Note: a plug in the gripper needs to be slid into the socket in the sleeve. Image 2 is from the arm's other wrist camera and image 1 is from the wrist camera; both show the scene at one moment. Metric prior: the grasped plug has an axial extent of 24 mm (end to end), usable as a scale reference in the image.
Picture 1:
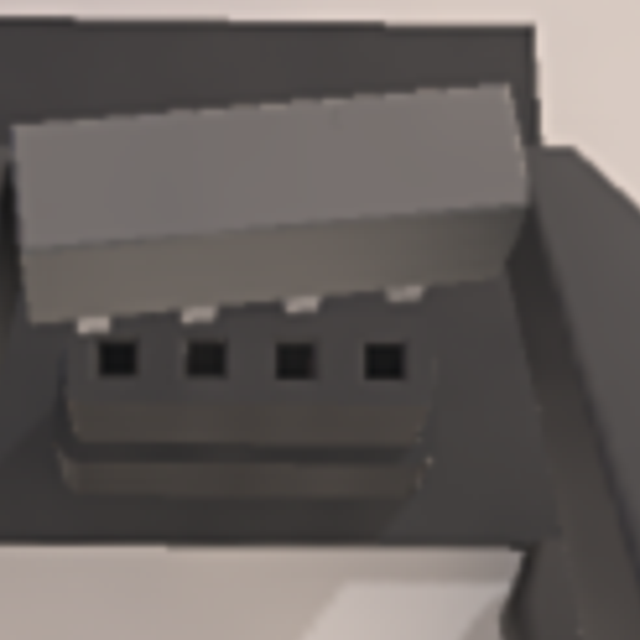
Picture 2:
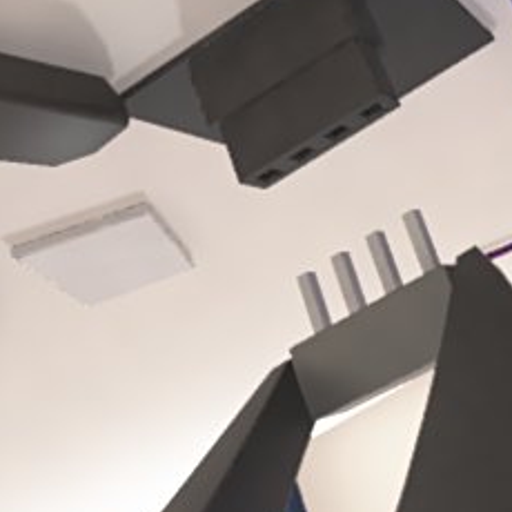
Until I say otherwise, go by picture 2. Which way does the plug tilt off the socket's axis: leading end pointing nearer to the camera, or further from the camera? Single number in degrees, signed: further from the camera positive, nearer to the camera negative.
-1
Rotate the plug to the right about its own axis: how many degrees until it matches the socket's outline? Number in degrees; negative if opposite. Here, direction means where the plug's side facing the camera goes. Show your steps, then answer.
Across its leading end, its midline runs from (300, 277) to (416, 209)
Matched to the socket, that would run from (294, 277) to (421, 210)
So it's rolled about 8° to the left
Final answer: 8
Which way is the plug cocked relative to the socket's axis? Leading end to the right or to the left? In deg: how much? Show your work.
Leading end at (356, 244)
20 mm back along its center line: (396, 356)
If it were straight, that would be at (400, 353)
The difference has a component of 4.7 px to the left
At about 6.34 px/mm, that's 4.7 / 6.34 = 0.7 mm
Its tail end leans asin(0.7 / 20) = 2° that way, so its leading end points to the right
Final answer: 2 degrees right
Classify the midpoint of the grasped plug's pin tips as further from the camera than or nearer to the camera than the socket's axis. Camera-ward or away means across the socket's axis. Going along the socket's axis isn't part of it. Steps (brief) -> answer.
Picture 2: leading end at (356, 244), socket at (320, 144)
Picture 1: leading end at (248, 301), socket at (249, 358)
Let g be the gap along the axis, d the offset away from picture 2's camera, and s the offset to the right in picture 2
s ≈ -0.6 mm
In picture 2 it looks 18.2 mm out along the axis: 0.91 g + 0.42 d = 18.2
In picture 1 it looks 4.4 mm out along the axis: 0.33 g + 0.88 d + 0.35 s = 4.4
Solving: g = 21.3 mm, d = -2.7 mm
Final answer: Nearer
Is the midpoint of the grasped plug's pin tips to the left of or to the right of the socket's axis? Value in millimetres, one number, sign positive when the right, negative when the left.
-0.6
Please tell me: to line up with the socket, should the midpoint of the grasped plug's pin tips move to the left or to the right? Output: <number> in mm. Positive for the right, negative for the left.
0.6
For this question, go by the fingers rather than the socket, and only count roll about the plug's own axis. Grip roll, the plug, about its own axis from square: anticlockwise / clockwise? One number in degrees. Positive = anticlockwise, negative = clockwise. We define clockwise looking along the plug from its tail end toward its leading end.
8
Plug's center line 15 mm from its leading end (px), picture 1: (262, 222)
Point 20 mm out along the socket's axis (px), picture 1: (256, 273)
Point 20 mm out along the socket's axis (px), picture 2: (359, 240)
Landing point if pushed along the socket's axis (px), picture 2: (314, 139)
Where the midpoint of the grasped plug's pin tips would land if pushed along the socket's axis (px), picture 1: (242, 389)
